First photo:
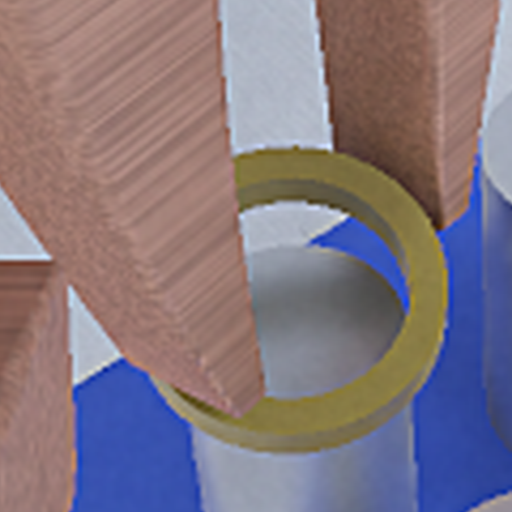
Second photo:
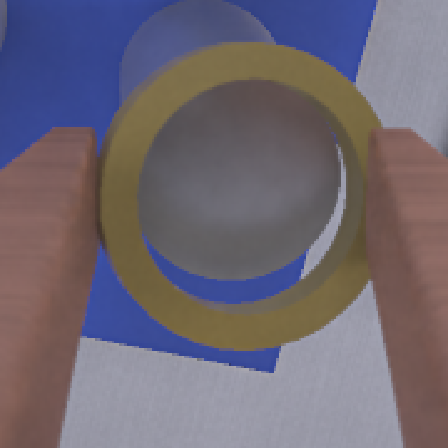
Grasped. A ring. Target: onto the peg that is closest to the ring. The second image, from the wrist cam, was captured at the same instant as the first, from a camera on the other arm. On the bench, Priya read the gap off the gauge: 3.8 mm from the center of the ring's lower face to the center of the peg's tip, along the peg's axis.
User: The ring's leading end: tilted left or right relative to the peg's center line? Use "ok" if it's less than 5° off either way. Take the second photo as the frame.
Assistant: left
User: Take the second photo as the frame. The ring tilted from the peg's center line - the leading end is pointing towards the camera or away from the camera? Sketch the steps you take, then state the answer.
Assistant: Leading end at x=239, y=189
10 mm back along its center line: x=267, y=202
If it were straight, that would be at x=251, y=224
The difference has a component of 13.8 px towards the camera
At about 10.08 px/mm, that's 13.8 / 10.08 = 1.4 mm
Its back end leans asin(1.4 / 10) = 8° that way, so its leading end points away from the camera
So: away
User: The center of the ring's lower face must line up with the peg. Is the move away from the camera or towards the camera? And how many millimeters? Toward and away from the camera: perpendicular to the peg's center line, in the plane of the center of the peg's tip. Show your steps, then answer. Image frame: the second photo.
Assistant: The second photo: leading end at x=239, y=189, peg at x=235, y=178
The first photo: leading end at x=290, y=308, peg at x=292, y=332
Let g be the gap along the axis, d the offset away from the second photo's camera, and s the offset to the right in the second photo
s ≈ 0.0 mm
In the second photo it looks 1.2 mm out along the axis: 0.33 g + 0.94 d = 1.2
In the first photo it looks 2.3 mm out along the axis: 0.62 g + 0.34 d - 0.7 s = 2.3
Solving: g = 3.7 mm, d = 0.0 mm
So: 0.0 mm
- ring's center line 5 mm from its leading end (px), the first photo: x=289, y=286
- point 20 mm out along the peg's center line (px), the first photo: x=277, y=196
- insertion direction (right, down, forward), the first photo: [0.02, 0.71, 0.70]
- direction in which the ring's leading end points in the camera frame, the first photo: [-0.04, 0.52, 0.85]
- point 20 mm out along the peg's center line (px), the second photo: x=259, y=249
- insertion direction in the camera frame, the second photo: [-0.12, -0.18, 0.98]
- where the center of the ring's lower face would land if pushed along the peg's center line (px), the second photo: x=235, y=178
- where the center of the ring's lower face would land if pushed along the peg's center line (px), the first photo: x=293, y=333
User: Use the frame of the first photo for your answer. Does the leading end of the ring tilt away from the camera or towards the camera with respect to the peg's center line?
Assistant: away
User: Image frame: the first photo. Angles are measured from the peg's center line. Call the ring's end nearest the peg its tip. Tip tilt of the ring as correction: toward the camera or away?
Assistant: As correction, the tip should be tilted 14° toward the camera.
